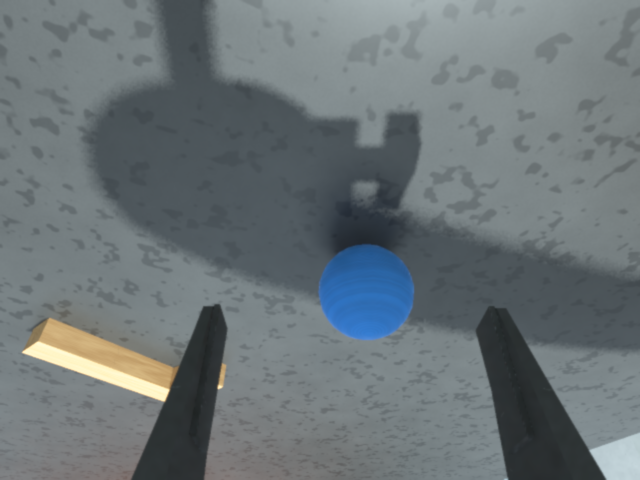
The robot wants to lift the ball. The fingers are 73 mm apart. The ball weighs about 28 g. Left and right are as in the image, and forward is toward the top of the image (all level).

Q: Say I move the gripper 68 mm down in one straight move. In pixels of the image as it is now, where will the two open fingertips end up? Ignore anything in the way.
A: (250, 163) and (438, 165)

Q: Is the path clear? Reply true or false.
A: true
